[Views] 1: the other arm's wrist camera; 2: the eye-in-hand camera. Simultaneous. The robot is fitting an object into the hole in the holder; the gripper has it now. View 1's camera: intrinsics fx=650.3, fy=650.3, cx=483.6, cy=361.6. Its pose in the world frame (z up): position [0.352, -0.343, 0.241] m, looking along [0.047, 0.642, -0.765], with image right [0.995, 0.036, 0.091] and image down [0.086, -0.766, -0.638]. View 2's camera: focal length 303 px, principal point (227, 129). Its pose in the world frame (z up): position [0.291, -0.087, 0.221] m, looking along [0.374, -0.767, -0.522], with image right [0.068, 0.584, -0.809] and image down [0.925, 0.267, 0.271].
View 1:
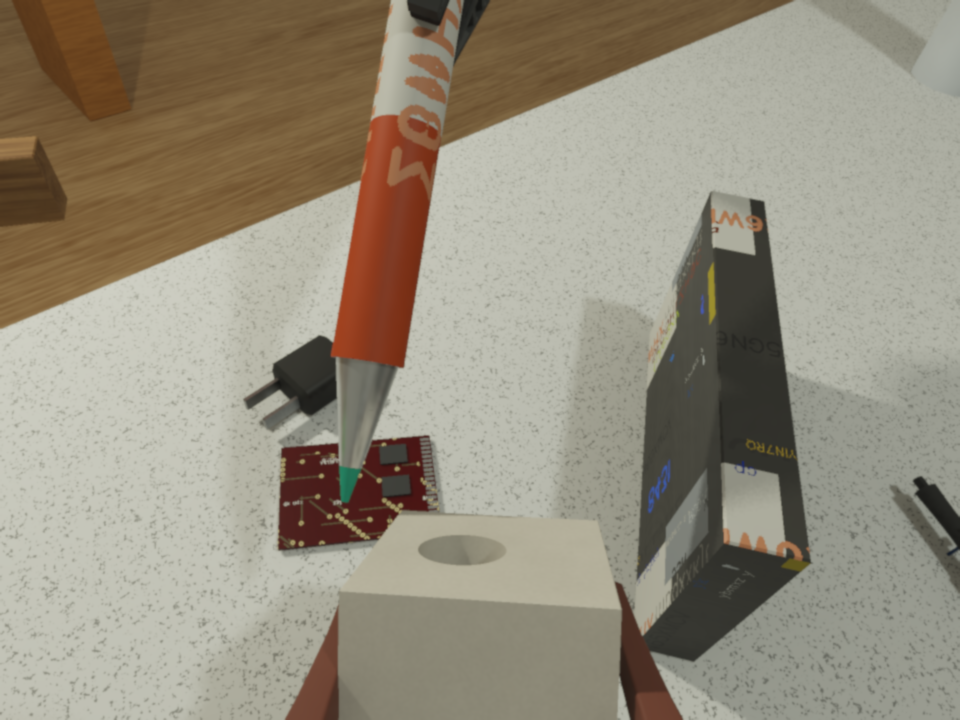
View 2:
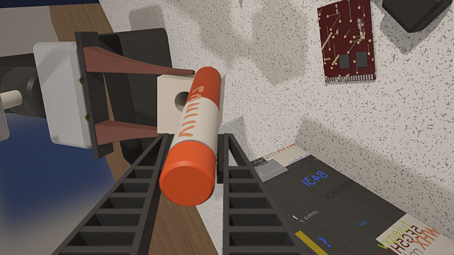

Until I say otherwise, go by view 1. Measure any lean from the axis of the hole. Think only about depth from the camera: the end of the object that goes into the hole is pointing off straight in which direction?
Toward the camera
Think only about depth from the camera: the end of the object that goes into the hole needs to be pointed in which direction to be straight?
Away from the camera
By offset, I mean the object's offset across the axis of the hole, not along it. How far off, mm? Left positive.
25 mm
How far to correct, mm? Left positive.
-25 mm
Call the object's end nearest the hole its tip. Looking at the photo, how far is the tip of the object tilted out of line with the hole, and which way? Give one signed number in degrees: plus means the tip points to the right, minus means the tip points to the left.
-8.1°
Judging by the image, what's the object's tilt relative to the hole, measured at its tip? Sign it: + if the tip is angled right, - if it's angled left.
-8.1°
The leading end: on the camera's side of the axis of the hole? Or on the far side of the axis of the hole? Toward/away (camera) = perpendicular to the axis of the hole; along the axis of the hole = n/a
Far side
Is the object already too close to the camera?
No
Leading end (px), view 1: (344, 501)
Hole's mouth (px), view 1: (462, 549)
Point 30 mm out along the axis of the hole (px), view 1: (465, 395)
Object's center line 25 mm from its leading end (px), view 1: (362, 392)
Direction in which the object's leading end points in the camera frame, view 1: [-0.15, 0.99, -0.07]
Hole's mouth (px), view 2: (185, 102)
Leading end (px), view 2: (210, 66)
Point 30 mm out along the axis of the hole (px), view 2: (173, 112)
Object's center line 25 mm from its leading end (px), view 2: (208, 76)
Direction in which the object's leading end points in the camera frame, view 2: [0.00, -0.44, 0.90]
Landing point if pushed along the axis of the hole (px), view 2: (211, 66)
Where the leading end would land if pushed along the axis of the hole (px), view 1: (344, 514)
